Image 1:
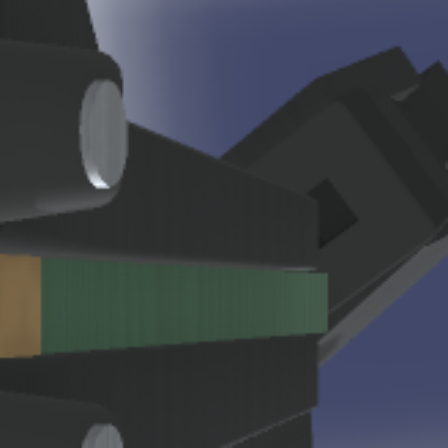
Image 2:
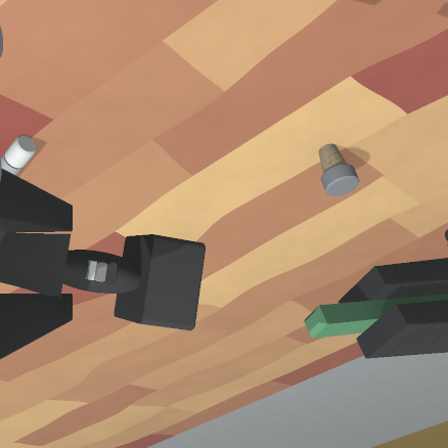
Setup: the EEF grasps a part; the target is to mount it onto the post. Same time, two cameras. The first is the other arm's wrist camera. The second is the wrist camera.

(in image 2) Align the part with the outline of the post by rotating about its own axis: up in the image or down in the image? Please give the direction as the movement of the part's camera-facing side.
up

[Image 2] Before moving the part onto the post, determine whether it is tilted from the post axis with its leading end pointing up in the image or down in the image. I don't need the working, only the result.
down

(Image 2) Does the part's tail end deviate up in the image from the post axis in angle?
yes

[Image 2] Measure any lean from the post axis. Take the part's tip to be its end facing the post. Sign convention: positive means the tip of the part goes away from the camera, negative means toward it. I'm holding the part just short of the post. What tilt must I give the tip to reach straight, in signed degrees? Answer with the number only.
6

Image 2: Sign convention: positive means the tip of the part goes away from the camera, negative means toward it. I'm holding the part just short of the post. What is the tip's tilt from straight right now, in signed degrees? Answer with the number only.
-6

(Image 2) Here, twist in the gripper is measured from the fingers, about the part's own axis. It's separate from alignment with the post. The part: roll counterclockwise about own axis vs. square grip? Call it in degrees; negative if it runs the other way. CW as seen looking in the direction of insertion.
-1

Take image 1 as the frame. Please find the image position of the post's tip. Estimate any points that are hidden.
[291, 303]

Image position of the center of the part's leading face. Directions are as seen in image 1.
[315, 219]

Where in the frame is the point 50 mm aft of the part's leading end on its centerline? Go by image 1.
[411, 138]

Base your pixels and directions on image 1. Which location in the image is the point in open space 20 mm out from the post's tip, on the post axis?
[348, 302]

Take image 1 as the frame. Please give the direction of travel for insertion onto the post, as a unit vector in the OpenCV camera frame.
[-0.15, -0.08, -0.99]

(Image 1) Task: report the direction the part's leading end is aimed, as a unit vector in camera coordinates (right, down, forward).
[-0.15, 0.15, -0.98]

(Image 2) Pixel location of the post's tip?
[311, 322]

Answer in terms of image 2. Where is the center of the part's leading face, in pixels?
[182, 285]

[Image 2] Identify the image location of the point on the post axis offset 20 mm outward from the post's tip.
[230, 330]

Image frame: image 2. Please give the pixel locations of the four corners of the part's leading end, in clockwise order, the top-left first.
[172, 244], [207, 243], [195, 331], [161, 322]

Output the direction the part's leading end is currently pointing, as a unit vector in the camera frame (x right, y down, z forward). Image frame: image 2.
[0.94, 0.18, 0.30]

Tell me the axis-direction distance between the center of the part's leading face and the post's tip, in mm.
30 mm

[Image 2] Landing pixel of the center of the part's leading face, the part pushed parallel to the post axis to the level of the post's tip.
[309, 276]

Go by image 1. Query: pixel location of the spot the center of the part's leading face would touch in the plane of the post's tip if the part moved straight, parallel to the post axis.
[223, 203]
